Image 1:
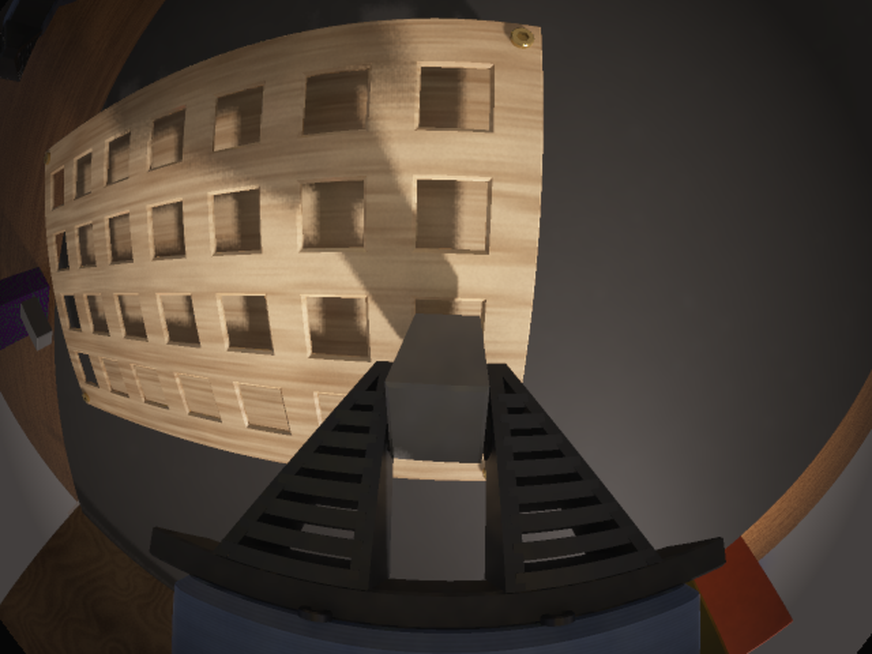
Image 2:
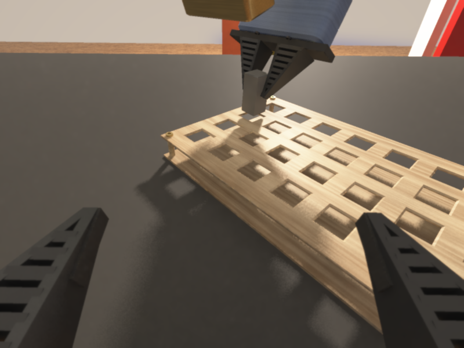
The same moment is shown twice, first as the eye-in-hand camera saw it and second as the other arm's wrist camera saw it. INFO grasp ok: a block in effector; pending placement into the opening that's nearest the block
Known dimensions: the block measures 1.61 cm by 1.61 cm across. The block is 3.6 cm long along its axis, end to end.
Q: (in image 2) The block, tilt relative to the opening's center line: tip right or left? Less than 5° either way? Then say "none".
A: none
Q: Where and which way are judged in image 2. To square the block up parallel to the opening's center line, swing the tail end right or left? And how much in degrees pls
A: Left, 2°
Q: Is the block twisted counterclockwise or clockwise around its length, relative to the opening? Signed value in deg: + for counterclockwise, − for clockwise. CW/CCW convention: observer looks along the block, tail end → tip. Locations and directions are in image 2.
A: 1
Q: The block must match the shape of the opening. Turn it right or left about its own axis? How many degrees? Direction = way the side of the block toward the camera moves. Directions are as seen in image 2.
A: Left, 1°
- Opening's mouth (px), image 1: (447, 332)
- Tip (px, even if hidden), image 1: (447, 343)
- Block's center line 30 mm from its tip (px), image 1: (438, 409)
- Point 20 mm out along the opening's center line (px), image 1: (447, 367)
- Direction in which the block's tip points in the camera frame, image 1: [0.07, -0.31, 0.95]
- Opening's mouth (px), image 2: (252, 115)
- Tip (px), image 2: (253, 111)
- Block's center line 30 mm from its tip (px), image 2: (256, 79)
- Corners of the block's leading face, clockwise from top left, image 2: (242, 110), (253, 106), (264, 112), (253, 116)
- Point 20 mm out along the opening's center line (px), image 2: (253, 95)
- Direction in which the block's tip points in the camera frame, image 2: [-0.05, 0.77, 0.63]
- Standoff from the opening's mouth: 4 mm
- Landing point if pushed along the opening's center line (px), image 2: (253, 115)
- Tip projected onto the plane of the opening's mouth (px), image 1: (447, 337)
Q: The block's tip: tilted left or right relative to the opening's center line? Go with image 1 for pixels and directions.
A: Right
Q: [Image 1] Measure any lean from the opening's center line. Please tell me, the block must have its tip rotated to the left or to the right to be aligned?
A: To the left.
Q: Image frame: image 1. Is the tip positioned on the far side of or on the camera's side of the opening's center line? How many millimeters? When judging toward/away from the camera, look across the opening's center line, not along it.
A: Far side, 1 mm
